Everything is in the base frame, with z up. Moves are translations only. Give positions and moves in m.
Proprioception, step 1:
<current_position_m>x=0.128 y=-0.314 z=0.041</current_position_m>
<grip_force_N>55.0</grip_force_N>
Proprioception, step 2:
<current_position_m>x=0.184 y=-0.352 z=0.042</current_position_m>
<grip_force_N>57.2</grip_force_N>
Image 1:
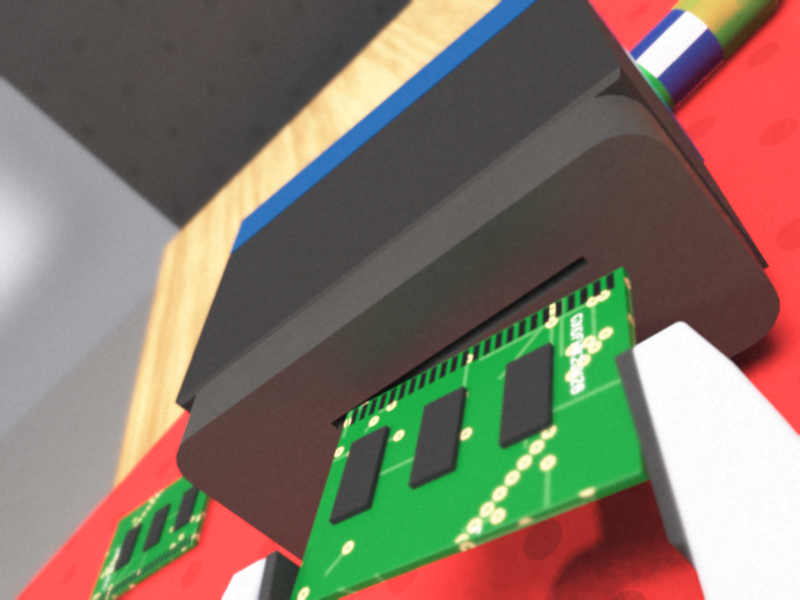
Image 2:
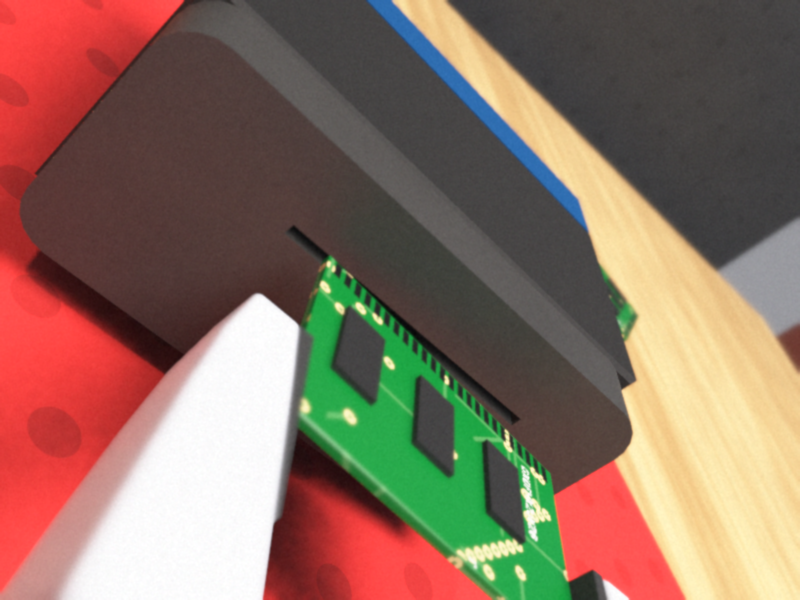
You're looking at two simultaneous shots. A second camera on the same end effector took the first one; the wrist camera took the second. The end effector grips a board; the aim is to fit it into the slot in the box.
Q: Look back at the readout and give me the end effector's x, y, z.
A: x=0.184 y=-0.352 z=0.042

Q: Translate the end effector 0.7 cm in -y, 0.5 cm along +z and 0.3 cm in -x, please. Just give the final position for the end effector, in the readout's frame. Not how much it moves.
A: x=0.181 y=-0.359 z=0.047
